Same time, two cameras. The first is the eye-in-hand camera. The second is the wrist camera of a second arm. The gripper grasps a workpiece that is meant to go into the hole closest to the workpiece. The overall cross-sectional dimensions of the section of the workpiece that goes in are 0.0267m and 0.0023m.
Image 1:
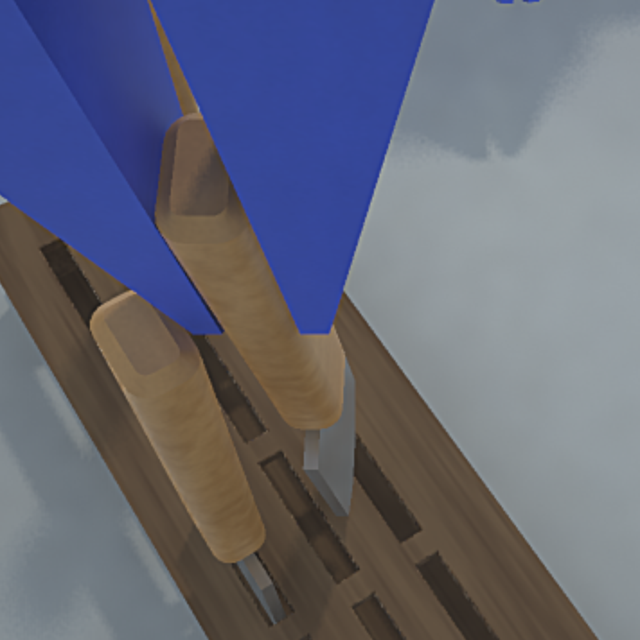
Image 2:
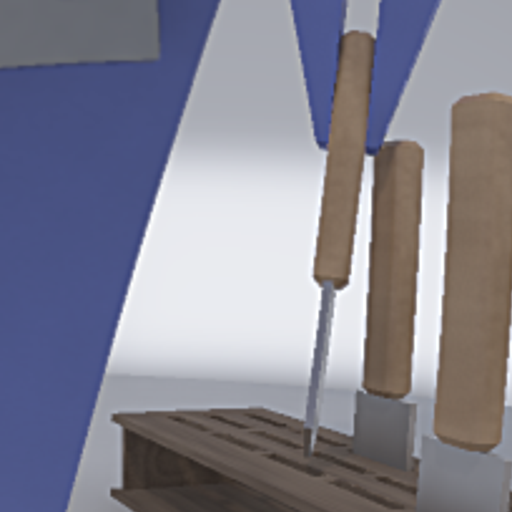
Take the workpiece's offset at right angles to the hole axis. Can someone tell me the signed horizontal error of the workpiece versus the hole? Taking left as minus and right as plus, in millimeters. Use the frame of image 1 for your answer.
-3 mm
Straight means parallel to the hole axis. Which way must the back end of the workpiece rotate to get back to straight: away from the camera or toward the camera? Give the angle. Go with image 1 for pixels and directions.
Away from the camera, 7°
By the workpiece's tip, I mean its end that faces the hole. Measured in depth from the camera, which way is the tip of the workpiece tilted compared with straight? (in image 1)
Away from the camera
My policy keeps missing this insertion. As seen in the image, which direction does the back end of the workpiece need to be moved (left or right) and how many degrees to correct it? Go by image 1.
Right, 5 degrees
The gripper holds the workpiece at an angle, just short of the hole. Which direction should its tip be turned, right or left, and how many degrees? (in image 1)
Left, 5 degrees
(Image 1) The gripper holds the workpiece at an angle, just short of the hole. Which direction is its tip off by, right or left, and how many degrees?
Right, 5 degrees
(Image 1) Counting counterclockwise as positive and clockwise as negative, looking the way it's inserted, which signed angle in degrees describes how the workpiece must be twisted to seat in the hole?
35°
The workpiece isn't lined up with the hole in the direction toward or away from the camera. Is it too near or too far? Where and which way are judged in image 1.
Too far
